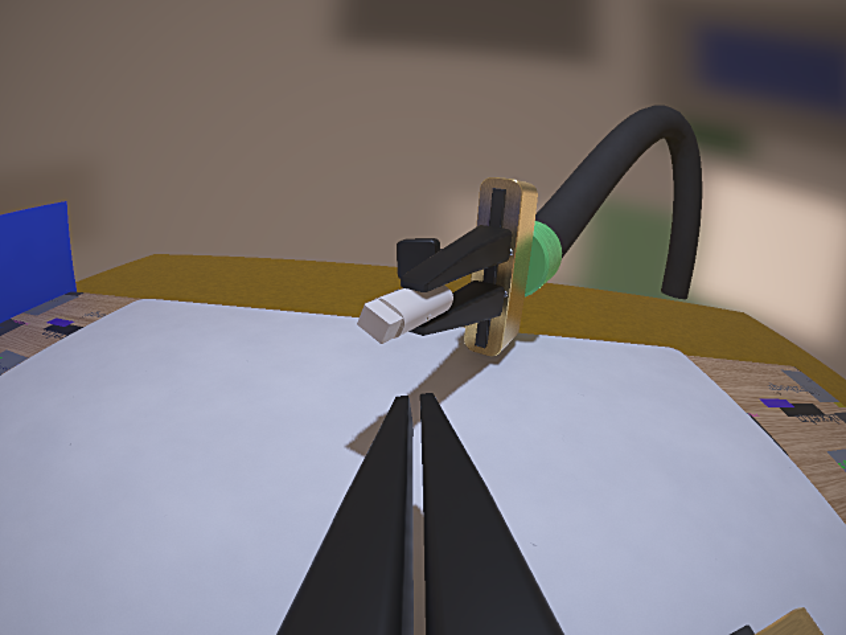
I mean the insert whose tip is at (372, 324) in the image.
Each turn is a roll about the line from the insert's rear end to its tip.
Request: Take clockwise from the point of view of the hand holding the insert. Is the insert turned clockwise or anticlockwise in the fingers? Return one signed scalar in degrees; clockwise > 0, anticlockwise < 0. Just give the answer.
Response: -22
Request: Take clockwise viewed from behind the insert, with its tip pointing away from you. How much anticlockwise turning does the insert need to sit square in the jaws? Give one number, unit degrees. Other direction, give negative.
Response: -22
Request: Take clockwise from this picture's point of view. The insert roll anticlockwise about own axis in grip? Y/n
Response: No
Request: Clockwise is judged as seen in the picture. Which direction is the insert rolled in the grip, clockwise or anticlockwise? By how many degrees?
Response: Clockwise, 22 degrees
